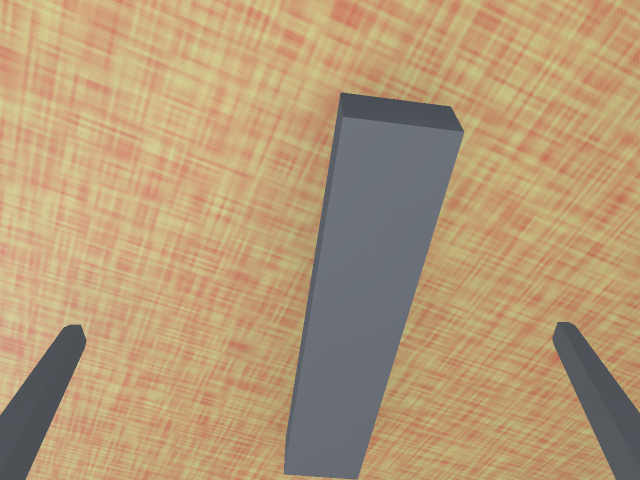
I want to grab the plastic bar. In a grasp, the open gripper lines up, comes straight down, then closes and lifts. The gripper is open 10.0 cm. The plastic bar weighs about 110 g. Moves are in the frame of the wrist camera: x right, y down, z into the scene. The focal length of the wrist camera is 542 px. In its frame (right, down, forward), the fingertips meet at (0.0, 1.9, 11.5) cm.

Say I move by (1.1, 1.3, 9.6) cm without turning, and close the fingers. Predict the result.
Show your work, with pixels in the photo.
Open fingertips: (219, 323) and (476, 322)
Their height above the table: 0.9 cm
Way in: clear.
The fingers overlap it by 1.0 cm from their tips.
Width at the pads: 3.5 cm
Once gripped, the pads press on it about 5° from head-on.
Weight: about 110 g
Center of mass: (350, 326), 0.2 cm horizontally from the middle of where it's gripped
The pads can hold that.
Answer: It's held firmly, and lifts cleanly.

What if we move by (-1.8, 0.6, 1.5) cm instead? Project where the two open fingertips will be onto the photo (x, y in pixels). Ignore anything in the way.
(37, 346) and (453, 344)

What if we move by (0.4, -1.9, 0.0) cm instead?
(100, 244) and (571, 241)

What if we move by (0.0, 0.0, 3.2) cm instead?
(135, 311) and (503, 309)

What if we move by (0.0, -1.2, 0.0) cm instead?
(83, 275) and (554, 273)
